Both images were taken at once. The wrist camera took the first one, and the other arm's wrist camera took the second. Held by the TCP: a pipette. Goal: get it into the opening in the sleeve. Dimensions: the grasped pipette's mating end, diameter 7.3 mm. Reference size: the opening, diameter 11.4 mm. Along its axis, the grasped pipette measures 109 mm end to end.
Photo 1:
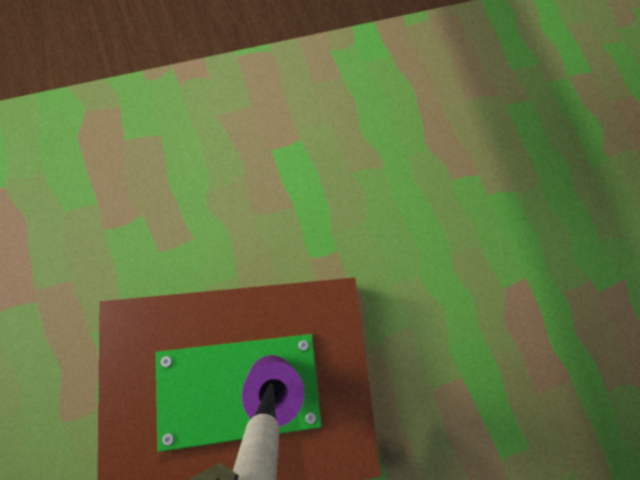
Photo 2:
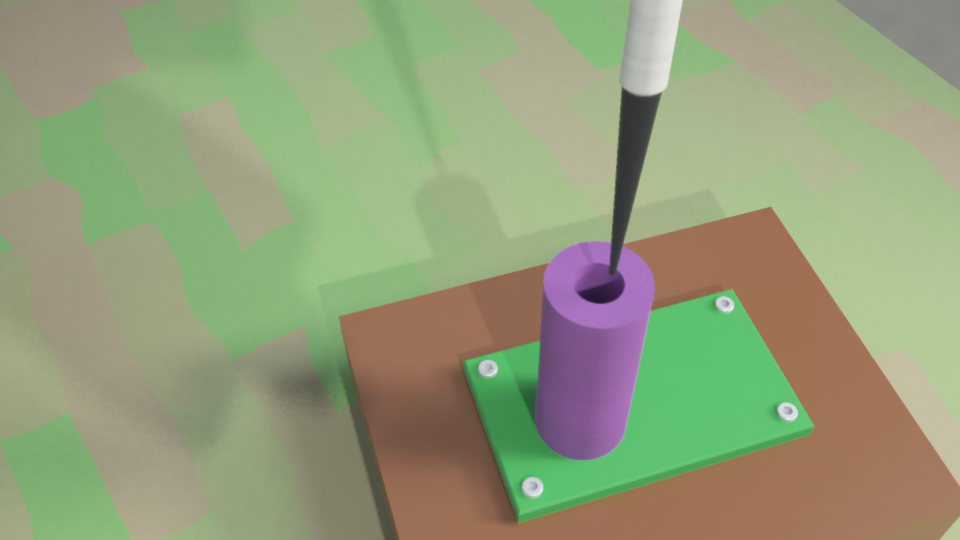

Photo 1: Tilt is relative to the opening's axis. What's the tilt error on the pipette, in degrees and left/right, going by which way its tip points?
3° right

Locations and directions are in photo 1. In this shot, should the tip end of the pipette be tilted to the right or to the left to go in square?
It should be tilted to the left.

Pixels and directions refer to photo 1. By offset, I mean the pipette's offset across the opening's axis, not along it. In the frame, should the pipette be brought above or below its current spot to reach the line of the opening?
Below

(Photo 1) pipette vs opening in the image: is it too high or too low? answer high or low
high

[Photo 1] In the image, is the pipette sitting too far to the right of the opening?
No

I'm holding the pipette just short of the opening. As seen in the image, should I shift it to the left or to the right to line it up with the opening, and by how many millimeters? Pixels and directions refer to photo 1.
To the right, 1.1 mm

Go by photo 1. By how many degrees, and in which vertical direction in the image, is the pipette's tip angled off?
7° up

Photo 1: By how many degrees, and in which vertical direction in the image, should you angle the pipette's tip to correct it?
7° down
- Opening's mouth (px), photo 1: (273, 394)
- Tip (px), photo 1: (270, 385)
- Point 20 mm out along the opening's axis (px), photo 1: (274, 402)
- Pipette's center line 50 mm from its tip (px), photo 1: (261, 434)
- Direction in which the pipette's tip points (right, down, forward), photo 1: [-0.08, 0.12, 0.99]
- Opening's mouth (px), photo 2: (598, 283)
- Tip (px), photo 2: (612, 273)
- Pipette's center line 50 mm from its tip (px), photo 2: (645, 68)
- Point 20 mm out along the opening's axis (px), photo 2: (607, 222)
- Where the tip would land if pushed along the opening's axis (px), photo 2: (608, 296)
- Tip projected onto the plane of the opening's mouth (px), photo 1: (270, 383)
